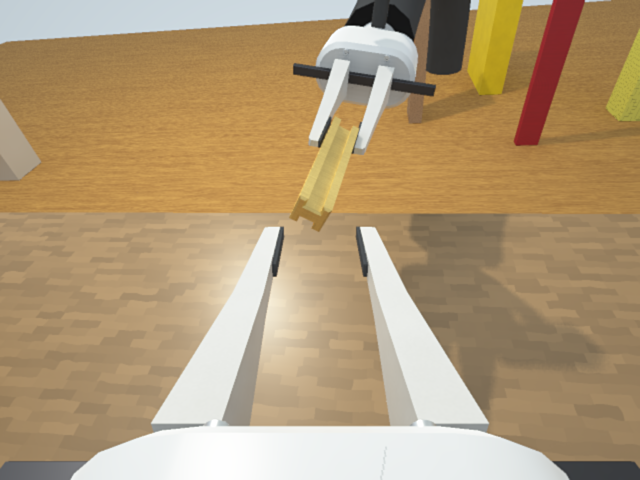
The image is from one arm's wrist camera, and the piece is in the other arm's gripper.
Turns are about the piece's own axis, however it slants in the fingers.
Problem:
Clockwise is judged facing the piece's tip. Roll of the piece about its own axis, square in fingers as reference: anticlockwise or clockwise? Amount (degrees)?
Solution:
Clockwise, 19 deg
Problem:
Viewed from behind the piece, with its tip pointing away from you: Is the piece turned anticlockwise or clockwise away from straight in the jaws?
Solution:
Anticlockwise
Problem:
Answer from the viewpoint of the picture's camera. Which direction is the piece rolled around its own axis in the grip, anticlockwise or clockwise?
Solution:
Clockwise
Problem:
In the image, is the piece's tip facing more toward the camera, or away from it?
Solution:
Toward
